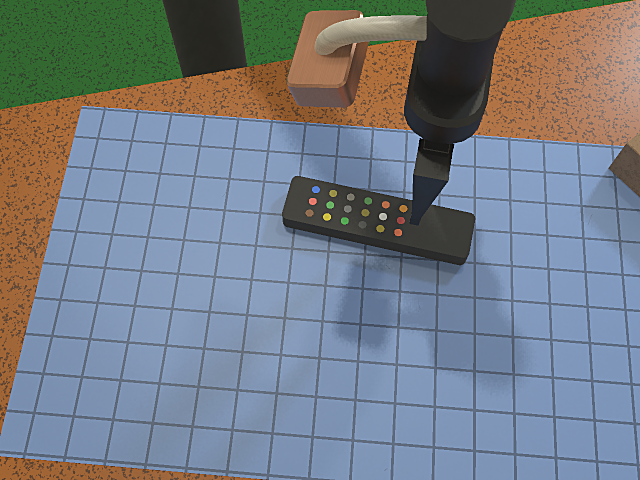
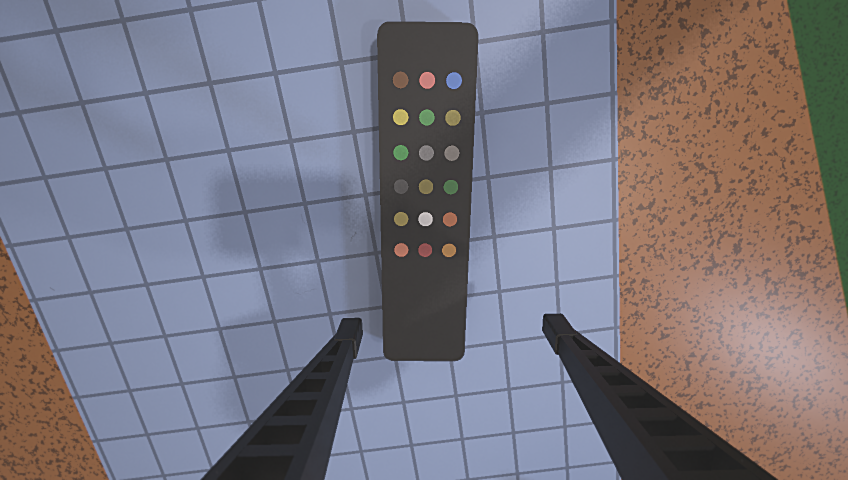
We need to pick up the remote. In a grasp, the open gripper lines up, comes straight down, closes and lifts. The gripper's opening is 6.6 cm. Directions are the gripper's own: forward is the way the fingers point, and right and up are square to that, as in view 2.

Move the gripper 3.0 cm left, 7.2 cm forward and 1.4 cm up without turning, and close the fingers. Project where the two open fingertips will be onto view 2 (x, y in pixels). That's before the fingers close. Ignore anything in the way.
(322, 238) and (448, 235)

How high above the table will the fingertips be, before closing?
0.7 cm

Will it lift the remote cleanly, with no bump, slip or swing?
No

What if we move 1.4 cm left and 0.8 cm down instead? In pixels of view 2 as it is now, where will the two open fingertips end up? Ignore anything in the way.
(325, 347) and (502, 343)

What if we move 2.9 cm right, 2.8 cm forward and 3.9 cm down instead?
(440, 371) and (583, 368)

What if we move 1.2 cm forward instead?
(366, 311) and (533, 308)

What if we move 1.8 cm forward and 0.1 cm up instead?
(368, 302) and (530, 298)

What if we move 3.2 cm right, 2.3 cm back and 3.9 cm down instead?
(455, 459) and (648, 454)

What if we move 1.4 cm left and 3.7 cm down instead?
(331, 412) and (499, 408)

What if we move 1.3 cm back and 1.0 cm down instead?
(359, 371) and (550, 367)

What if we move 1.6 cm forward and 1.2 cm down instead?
(369, 333) and (529, 330)
